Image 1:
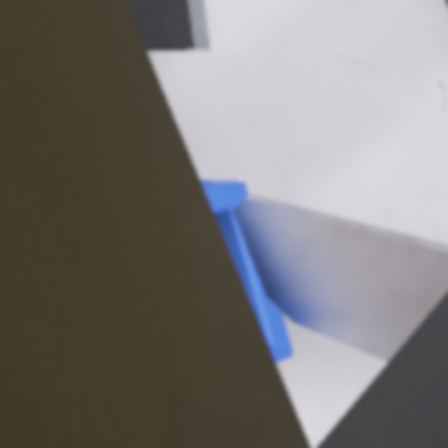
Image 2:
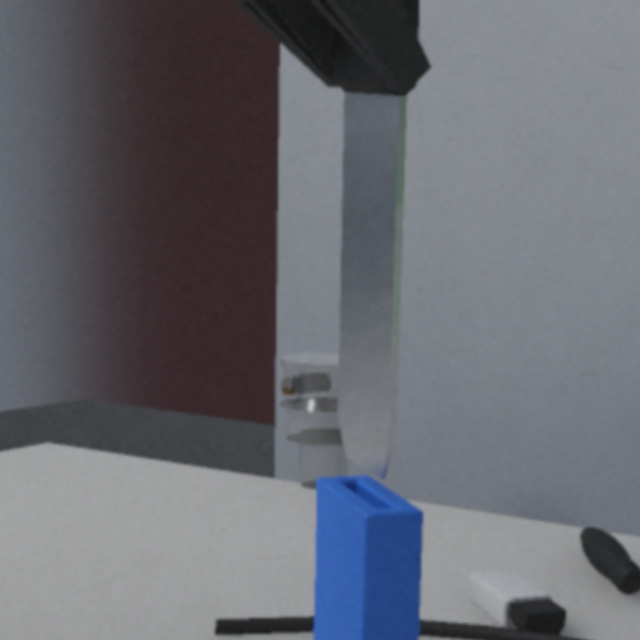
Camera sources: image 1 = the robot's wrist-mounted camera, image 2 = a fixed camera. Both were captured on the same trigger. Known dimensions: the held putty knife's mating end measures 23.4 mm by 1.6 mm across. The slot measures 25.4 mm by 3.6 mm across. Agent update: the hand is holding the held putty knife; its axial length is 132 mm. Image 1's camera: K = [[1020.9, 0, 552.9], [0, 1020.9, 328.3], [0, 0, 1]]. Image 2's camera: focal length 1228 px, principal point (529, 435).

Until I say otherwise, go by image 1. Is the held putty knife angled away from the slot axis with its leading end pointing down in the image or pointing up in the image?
Up
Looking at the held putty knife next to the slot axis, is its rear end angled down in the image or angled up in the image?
Down
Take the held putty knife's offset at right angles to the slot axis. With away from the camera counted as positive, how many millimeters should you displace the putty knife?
2 mm
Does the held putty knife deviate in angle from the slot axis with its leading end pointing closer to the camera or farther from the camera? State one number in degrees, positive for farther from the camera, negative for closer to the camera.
-1
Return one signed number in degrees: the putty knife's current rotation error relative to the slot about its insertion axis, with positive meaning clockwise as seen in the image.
-8
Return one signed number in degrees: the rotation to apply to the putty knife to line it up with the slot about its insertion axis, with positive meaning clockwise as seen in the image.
8
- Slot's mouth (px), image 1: (242, 281)
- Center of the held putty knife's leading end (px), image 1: (250, 252)
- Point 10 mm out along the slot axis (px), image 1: (270, 286)
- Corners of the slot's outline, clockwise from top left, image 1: (212, 215), (231, 209), (270, 343), (253, 351)
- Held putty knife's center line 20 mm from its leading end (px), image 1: (310, 273)
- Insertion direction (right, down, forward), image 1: [-0.69, -0.13, 0.71]
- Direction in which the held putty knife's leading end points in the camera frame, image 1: [-0.68, -0.21, 0.70]
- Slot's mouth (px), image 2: (367, 493)
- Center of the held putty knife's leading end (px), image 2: (365, 467)
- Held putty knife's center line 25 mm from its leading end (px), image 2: (368, 346)
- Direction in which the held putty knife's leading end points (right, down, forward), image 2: [-0.06, 0.96, 0.26]
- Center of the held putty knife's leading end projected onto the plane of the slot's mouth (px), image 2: (364, 487)
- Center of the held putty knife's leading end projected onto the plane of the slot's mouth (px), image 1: (239, 251)
